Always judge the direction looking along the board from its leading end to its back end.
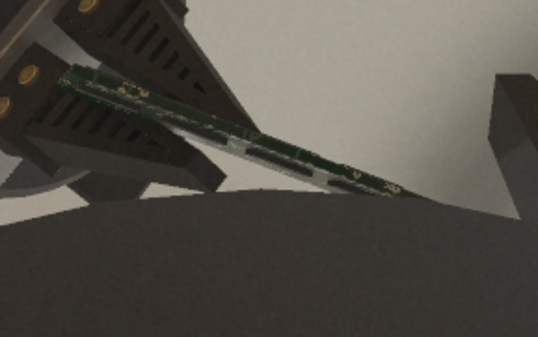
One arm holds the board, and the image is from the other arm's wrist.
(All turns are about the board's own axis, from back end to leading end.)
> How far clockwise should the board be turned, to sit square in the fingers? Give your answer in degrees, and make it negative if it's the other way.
18
